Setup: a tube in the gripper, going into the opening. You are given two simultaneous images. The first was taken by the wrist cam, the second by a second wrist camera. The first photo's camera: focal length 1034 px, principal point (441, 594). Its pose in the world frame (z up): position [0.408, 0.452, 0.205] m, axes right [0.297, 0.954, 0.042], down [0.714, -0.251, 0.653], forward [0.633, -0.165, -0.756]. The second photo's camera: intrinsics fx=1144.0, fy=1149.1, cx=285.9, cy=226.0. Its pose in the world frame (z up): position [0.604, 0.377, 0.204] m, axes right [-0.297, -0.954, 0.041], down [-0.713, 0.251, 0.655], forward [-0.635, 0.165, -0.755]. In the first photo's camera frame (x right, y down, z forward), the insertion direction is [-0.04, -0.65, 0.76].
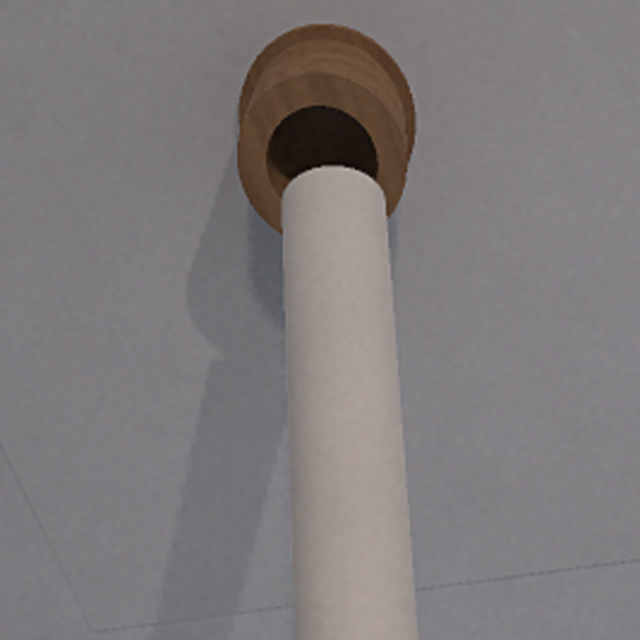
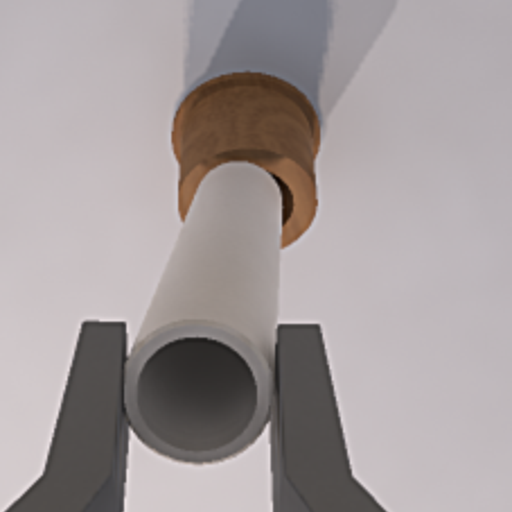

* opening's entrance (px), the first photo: (322, 164)
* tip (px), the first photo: (333, 205)
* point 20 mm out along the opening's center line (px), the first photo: (316, 208)
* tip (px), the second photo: (238, 204)
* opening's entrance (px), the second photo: (247, 204)
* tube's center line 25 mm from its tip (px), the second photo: (232, 234)
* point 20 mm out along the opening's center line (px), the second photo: (249, 271)
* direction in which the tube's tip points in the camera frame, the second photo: [0.01, -0.23, 0.97]
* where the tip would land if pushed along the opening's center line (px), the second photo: (238, 186)
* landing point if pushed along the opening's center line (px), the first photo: (335, 192)
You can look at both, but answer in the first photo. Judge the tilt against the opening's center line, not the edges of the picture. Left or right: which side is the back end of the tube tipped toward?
Right
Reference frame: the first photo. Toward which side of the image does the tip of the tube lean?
Left
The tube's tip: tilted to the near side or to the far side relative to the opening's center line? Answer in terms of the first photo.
near side
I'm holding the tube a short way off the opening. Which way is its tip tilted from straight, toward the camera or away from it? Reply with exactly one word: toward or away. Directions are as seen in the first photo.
toward
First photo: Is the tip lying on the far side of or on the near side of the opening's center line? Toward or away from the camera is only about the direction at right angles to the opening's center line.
far side
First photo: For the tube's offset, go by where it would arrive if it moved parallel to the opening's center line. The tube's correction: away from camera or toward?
Toward the camera.
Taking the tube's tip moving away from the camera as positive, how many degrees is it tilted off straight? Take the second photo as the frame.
28°
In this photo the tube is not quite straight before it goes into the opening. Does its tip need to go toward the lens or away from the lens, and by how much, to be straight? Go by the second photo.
Toward the lens, 28°
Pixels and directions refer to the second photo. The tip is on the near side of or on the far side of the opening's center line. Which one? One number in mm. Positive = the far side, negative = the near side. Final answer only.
-4.7
